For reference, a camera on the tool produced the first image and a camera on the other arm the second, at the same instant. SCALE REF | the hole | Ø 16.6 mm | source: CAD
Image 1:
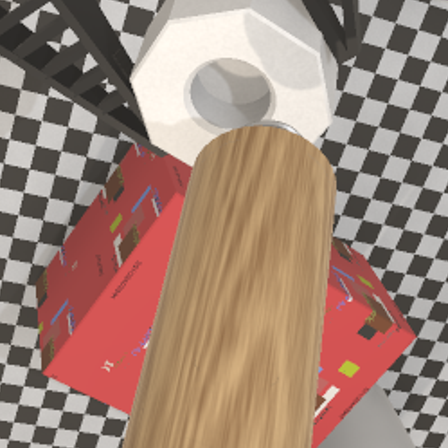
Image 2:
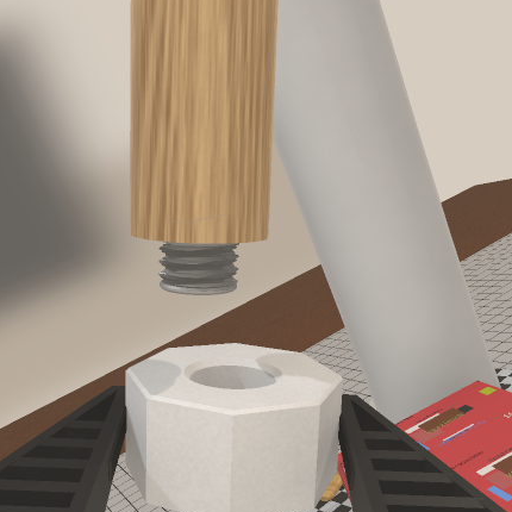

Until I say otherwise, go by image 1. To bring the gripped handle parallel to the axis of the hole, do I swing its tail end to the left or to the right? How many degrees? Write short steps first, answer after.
Leading end at (269, 151)
50 mm back along its center line: (235, 344)
If it were straight, that would be at (235, 344)
The difference has a component of 0.0 px to the right
At about 6.33 px/mm, that's 0.0 / 6.33 = 0.0 mm
Its tail end leans asin(0.0 / 50) = 0° that way
=> 0°
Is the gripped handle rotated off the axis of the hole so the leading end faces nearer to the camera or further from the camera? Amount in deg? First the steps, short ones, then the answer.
If it were straight, the gripped handle would be seen about 37° from end-on
It's seen about 37° from end-on
Its tail end leans 37 - 37 = 0°
=> 0°
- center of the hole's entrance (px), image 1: (229, 99)
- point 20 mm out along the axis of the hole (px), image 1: (215, 160)
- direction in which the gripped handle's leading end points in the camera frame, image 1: [0.16, -0.72, 0.67]
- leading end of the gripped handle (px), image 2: (198, 287)
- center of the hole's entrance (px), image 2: (233, 372)
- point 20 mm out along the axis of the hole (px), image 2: (236, 270)
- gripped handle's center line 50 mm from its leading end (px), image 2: (204, 21)
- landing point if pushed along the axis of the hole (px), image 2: (196, 361)
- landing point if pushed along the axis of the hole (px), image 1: (277, 106)
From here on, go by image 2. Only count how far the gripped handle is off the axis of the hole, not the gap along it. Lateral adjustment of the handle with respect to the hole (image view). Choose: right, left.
Right
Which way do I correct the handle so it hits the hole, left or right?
right
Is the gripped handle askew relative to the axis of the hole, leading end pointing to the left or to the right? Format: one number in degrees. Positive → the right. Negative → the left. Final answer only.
0
